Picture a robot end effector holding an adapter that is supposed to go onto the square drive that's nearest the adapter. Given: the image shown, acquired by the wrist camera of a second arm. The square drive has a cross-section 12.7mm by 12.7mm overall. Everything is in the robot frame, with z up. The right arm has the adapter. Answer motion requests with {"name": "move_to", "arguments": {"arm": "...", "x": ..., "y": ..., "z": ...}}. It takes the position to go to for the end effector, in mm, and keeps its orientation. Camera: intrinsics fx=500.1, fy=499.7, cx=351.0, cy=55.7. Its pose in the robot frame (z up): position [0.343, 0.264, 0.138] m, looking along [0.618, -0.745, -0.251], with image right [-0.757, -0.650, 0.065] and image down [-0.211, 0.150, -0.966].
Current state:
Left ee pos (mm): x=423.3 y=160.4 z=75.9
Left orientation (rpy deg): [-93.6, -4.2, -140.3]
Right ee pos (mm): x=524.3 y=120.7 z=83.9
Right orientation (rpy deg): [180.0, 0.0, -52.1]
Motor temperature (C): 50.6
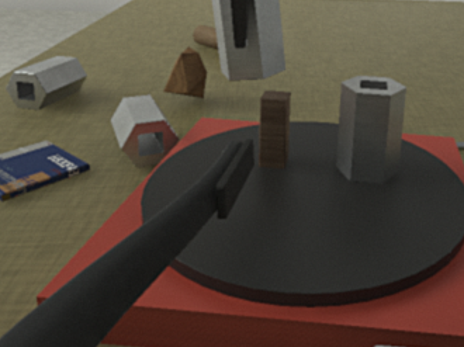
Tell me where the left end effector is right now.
x=423.3 y=160.4 z=75.9
